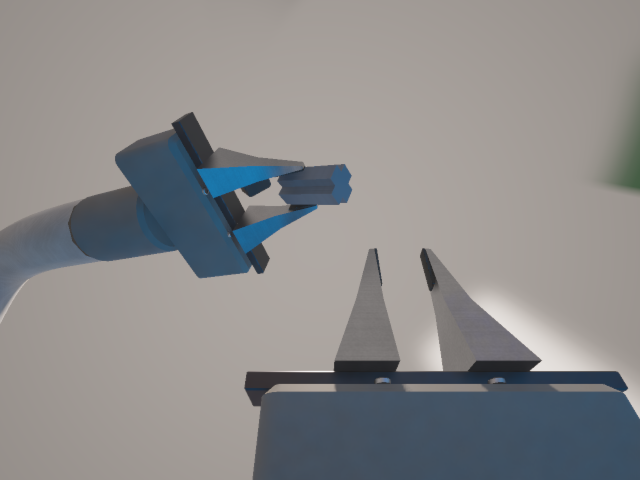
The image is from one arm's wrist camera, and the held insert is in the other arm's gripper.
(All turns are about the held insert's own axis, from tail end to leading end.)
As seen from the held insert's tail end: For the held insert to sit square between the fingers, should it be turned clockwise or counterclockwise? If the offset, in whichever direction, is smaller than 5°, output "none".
Counterclockwise

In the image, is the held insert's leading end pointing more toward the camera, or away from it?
Toward
